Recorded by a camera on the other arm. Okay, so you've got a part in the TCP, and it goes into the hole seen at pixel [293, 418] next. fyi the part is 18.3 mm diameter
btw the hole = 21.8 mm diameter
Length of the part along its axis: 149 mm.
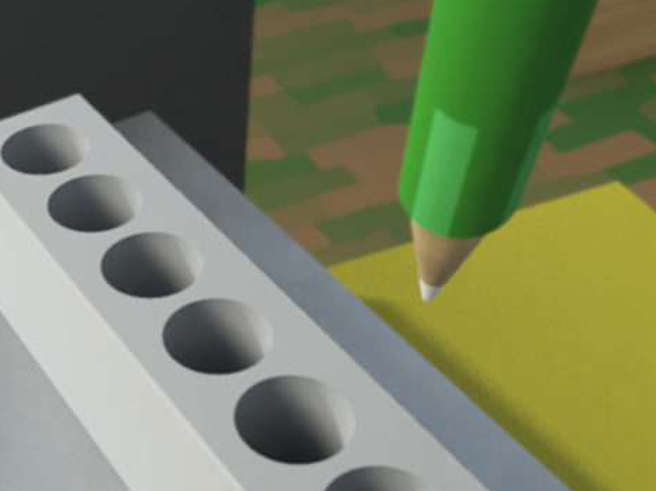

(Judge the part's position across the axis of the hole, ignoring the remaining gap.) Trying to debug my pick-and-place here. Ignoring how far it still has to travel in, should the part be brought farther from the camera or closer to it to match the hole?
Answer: Closer

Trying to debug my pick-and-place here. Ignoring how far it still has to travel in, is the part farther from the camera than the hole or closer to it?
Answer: Farther

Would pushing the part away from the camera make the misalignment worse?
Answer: Yes

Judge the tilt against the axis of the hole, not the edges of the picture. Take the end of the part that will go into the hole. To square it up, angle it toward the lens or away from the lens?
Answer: Toward the lens

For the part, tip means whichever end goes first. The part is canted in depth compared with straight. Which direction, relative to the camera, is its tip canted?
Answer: Away from the camera

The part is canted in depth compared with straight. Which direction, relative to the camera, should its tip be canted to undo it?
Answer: Toward the camera

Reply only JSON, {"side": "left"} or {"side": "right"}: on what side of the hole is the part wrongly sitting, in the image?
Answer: {"side": "right"}
